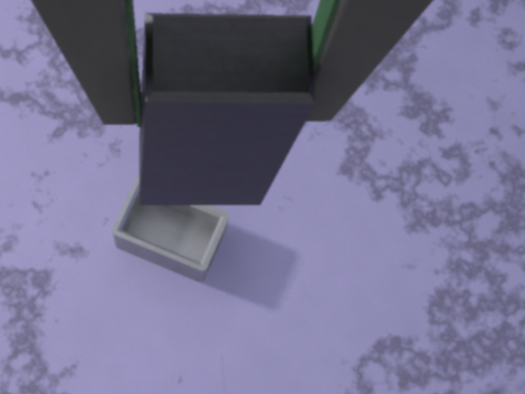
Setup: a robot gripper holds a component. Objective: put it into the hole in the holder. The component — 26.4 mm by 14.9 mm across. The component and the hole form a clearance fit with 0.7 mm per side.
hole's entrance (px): (170, 222)
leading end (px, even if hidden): (198, 174)
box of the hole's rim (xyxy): [120, 184, 220, 261]
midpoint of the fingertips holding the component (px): (216, 111)
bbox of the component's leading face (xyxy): [144, 147, 253, 202]
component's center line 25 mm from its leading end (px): (210, 129)
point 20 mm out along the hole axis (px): (170, 202)
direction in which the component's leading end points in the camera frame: [-0.05, 0.16, 0.99]
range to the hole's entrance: 26.2 cm
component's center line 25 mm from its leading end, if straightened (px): (203, 126)
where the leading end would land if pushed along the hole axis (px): (190, 268)
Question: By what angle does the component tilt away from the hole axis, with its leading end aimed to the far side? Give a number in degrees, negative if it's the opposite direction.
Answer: 1
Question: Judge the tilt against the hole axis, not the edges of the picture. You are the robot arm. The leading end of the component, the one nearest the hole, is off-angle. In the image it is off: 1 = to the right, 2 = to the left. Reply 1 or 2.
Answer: 2
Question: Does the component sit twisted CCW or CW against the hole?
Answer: It sits twisted 24° CCW.
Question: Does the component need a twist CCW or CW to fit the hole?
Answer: It needs a 24° twist CW.
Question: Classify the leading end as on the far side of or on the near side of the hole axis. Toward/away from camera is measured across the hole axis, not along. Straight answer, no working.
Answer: near side
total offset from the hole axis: 16 mm
